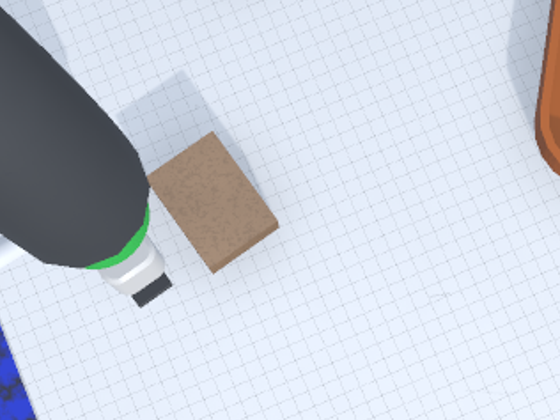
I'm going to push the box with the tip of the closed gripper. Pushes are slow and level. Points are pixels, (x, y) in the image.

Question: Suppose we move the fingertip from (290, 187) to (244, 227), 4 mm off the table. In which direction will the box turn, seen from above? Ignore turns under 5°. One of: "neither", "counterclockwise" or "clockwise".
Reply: clockwise
